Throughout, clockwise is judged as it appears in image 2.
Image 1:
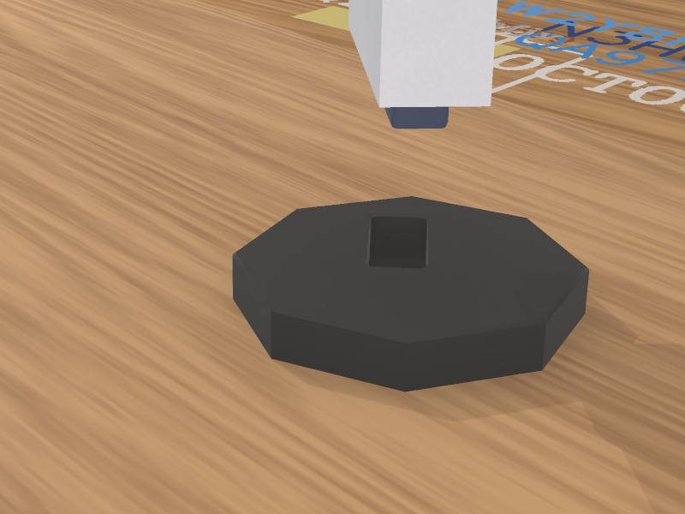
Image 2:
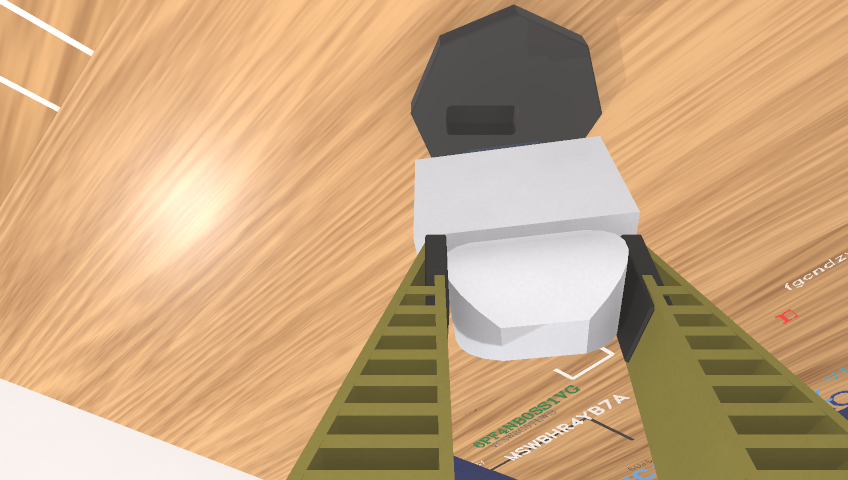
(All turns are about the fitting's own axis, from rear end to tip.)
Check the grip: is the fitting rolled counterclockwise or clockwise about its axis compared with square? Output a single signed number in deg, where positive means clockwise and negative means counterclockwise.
-9
